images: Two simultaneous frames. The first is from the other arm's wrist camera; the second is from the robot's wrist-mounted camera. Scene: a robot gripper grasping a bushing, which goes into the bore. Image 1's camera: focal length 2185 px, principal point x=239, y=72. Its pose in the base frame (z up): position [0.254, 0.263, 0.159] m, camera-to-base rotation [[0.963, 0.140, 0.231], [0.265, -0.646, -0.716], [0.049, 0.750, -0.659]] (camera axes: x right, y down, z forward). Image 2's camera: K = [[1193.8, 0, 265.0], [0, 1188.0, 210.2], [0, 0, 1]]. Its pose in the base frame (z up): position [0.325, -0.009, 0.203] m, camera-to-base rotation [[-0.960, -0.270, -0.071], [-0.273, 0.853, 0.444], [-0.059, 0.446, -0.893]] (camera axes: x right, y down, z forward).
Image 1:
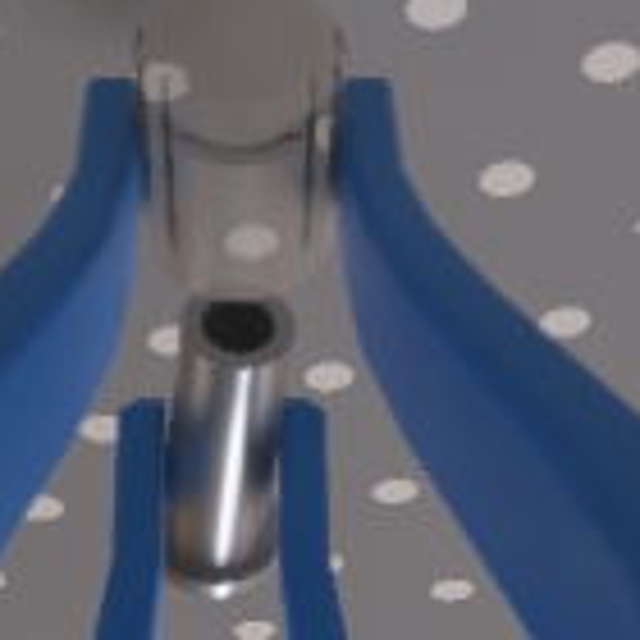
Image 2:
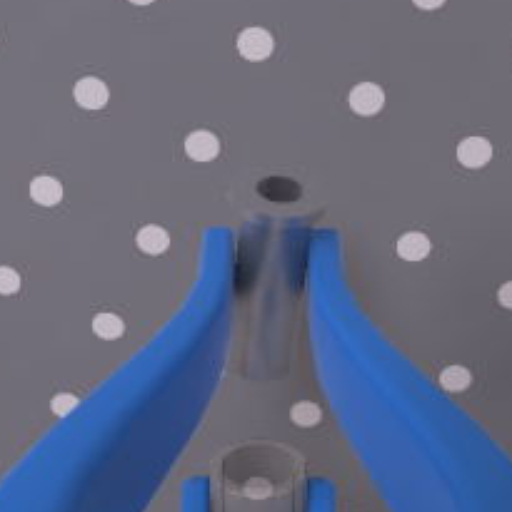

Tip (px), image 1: x=238, y=324
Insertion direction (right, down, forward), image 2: [-0.01, 0.92, 0.40]
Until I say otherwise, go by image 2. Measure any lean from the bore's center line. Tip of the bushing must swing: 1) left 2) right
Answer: 2
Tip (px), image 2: x=260, y=359
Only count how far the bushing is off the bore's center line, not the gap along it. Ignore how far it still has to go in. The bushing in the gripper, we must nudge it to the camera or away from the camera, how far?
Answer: To the camera, 1.9 mm.
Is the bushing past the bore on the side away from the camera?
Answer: Yes
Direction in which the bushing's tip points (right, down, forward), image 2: [-0.09, 0.83, 0.55]
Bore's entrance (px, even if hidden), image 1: x=239, y=224
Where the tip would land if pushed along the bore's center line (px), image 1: x=237, y=206
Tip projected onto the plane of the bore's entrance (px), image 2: x=259, y=458
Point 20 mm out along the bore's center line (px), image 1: x=239, y=344
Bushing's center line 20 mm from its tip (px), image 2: x=271, y=261
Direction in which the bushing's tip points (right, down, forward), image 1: [0.09, -0.75, -0.66]
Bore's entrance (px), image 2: x=258, y=465
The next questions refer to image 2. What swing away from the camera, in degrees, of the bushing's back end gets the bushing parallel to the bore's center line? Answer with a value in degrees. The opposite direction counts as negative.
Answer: +10
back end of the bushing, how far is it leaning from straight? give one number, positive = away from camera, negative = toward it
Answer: -10°
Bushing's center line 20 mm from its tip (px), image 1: x=221, y=456
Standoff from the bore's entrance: 1.97 cm
